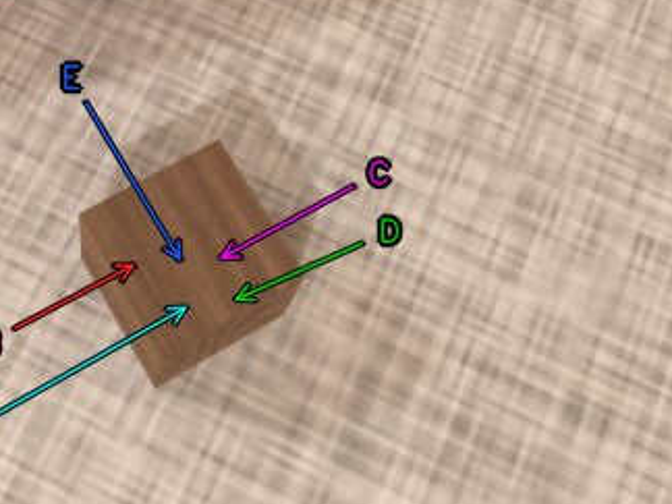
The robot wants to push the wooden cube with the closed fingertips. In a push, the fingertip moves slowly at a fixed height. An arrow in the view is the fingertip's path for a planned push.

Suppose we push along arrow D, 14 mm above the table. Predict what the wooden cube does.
It slides, and turns clockwise by about 20° (seen from above).
